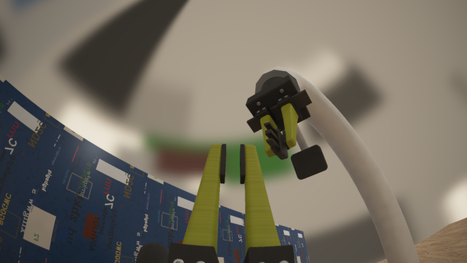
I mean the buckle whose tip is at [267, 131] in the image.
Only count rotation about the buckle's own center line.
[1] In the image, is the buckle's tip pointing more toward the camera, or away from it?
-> Toward
